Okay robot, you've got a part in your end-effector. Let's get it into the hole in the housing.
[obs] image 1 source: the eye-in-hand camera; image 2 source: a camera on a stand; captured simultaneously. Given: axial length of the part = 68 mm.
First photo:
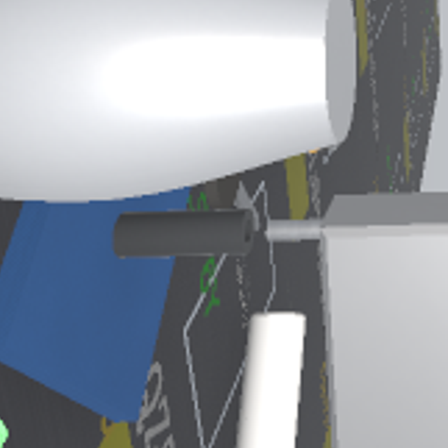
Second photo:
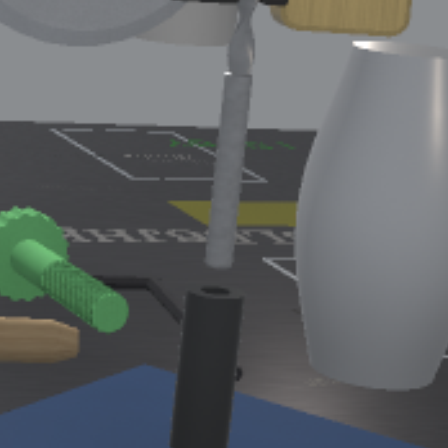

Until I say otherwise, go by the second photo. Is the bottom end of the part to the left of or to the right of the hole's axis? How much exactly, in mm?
0.0 mm
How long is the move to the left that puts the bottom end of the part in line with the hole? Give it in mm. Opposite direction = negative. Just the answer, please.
0.0
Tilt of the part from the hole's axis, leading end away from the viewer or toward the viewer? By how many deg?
0°
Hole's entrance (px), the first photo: [248, 231]
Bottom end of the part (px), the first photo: [267, 230]
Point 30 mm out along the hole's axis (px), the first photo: [391, 226]
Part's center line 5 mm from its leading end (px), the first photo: [291, 229]
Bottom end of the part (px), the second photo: [218, 266]
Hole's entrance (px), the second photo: [215, 290]
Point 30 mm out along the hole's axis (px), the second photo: [236, 100]
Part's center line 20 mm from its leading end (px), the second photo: [231, 139]
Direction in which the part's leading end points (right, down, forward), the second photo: [-0.08, 0.98, 0.19]
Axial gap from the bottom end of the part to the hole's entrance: 4.0 mm
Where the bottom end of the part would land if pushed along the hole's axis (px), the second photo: [215, 290]
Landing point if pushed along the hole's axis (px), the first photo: [248, 231]
